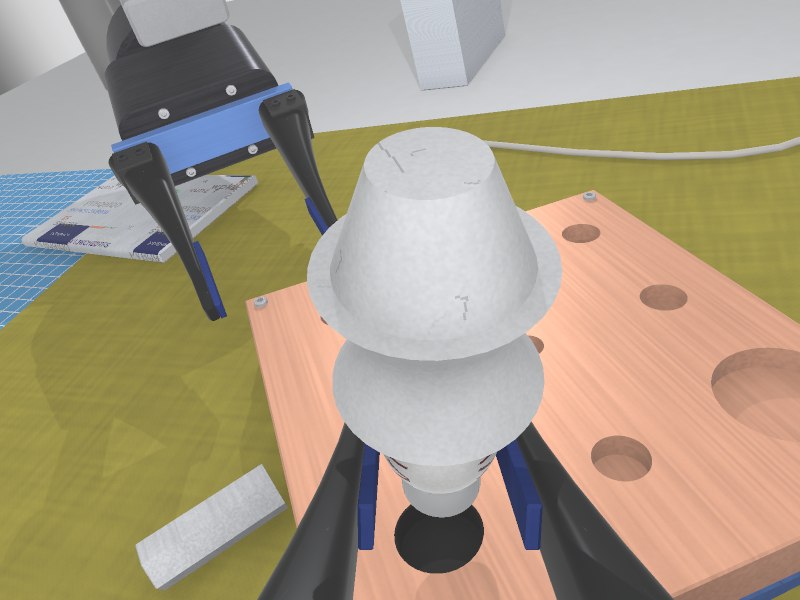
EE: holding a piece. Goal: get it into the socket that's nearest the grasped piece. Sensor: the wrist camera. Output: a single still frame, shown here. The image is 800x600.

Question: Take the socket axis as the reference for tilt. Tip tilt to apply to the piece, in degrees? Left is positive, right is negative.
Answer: -4°

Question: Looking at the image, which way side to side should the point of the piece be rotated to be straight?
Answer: Right

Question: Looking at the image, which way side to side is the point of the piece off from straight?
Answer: Left

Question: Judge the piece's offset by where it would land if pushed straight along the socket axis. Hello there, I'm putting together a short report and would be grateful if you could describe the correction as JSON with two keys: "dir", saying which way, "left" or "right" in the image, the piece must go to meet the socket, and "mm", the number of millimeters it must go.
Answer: {"dir": "left", "mm": 2.7}

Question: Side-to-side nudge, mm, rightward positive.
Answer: -2.7 mm

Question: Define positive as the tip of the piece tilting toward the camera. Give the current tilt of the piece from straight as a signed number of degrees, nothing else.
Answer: -11

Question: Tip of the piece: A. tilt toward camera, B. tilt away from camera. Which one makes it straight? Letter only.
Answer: A

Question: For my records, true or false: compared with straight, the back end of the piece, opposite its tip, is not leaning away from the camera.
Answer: True

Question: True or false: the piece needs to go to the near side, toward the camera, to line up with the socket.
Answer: True

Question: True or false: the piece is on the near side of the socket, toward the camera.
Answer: False

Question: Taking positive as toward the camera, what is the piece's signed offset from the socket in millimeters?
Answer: -4.9 mm
